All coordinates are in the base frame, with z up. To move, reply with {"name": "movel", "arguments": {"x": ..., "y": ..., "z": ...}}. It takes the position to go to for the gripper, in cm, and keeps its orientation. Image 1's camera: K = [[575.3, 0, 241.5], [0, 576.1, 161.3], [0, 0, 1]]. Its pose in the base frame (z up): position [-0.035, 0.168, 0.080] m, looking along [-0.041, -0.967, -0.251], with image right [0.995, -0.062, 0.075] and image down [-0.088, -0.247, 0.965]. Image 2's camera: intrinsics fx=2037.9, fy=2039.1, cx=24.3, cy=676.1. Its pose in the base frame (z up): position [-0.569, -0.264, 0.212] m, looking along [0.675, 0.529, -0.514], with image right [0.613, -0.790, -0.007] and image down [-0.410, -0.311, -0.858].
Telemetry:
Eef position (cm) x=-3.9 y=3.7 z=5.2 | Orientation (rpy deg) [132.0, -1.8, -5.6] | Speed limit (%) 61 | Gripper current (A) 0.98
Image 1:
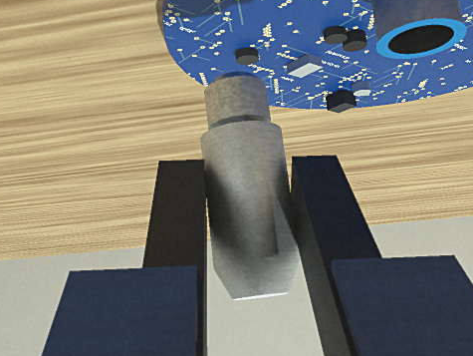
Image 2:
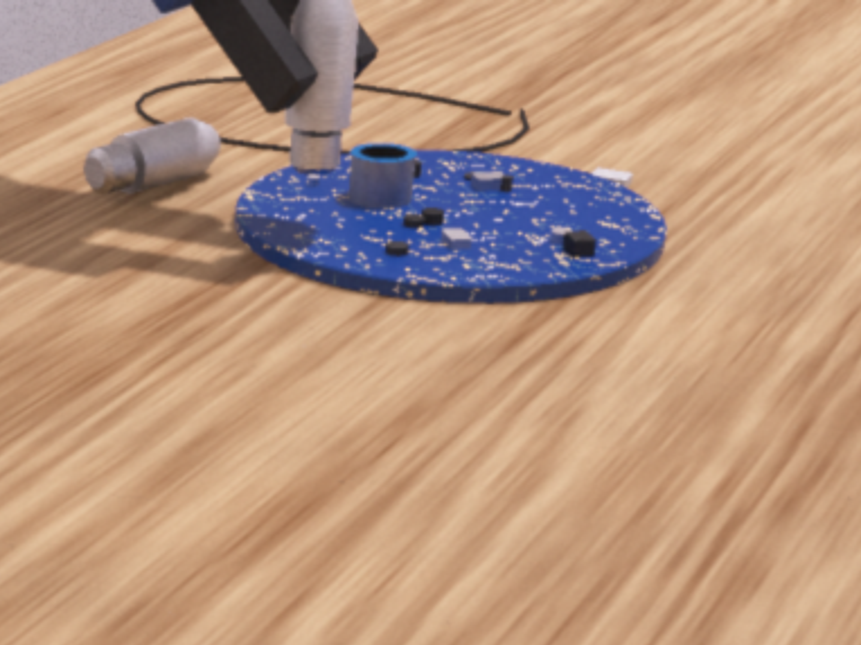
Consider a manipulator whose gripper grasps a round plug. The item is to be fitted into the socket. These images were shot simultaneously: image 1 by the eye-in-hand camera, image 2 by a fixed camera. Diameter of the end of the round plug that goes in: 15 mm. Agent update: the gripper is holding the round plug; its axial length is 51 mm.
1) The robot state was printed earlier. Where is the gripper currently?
x=-3.9 y=3.7 z=5.2
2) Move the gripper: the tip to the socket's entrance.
{"name": "movel", "arguments": {"x": 0.6, "y": 3.8, "z": 4.7}}
